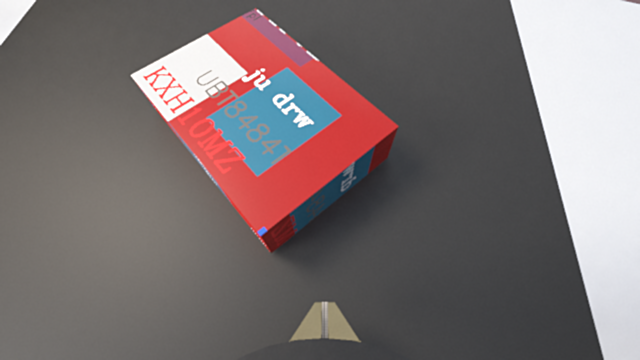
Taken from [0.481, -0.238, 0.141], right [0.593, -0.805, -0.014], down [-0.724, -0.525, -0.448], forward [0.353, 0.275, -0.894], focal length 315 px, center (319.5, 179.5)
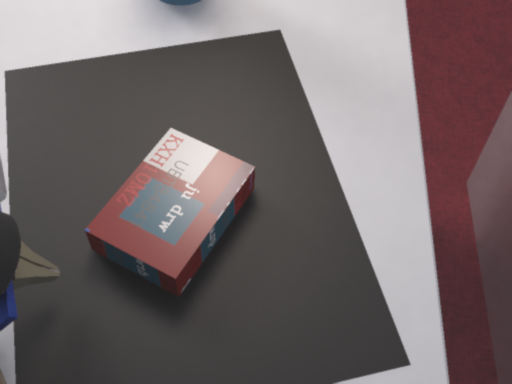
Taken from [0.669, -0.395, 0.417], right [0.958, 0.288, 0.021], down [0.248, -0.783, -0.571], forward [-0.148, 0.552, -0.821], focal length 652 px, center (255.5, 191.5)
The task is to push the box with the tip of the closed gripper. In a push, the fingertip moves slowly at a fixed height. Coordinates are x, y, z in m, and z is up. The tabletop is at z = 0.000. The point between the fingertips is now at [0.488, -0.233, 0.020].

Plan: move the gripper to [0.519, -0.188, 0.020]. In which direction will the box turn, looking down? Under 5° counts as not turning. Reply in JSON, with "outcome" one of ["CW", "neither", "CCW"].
{"outcome": "neither"}
